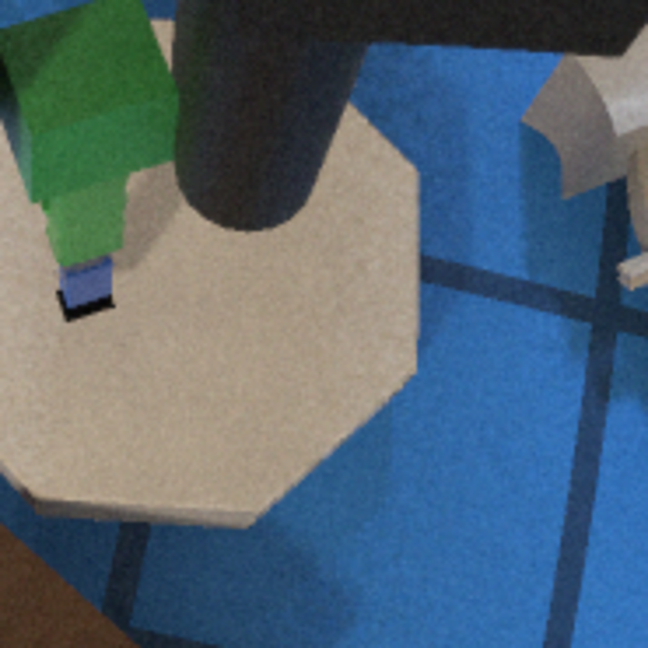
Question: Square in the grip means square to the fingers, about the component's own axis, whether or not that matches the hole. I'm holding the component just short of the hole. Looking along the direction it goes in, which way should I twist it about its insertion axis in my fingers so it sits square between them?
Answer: Clockwise
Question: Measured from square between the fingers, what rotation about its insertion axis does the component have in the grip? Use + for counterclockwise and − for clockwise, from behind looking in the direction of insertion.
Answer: 18.7°
